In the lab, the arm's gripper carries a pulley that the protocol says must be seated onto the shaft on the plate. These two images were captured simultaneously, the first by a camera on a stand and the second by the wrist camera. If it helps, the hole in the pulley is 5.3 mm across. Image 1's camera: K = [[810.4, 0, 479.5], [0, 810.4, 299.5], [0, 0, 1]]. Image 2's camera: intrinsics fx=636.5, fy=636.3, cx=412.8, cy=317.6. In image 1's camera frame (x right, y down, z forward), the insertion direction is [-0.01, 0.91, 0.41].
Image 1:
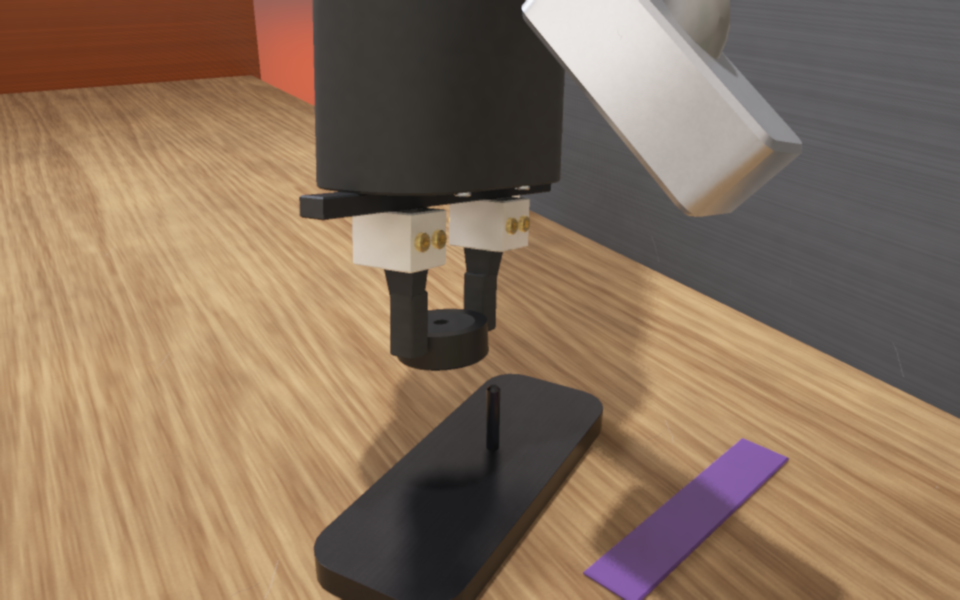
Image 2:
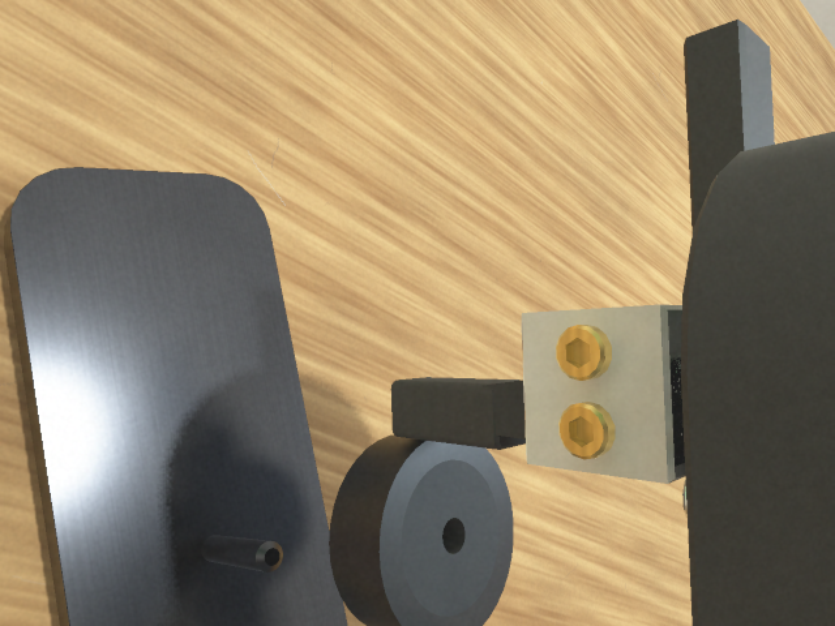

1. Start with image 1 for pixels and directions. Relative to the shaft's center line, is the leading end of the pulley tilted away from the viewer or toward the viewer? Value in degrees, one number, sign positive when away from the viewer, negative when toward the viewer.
-8
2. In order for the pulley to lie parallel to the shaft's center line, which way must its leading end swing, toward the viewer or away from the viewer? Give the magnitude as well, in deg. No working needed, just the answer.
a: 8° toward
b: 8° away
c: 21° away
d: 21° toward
b
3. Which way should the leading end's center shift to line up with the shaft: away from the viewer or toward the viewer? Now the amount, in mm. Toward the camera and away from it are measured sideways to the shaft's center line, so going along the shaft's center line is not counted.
11.6 mm toward
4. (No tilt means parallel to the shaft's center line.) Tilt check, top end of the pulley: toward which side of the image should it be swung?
Right
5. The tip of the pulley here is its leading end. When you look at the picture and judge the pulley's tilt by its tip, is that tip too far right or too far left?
The tip is too far right.
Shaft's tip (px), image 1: (493, 386)
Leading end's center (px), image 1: (443, 355)
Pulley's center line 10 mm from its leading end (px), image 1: (441, 326)
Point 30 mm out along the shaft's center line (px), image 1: (494, 302)
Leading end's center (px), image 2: (400, 528)
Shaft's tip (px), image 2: (272, 556)
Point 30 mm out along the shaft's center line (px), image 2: (387, 573)
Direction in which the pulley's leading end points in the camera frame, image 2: [-0.72, 0.14, 0.69]
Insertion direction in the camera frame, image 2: [-0.61, 0.22, 0.76]
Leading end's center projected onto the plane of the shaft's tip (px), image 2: (381, 527)
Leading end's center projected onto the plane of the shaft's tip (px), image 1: (443, 368)
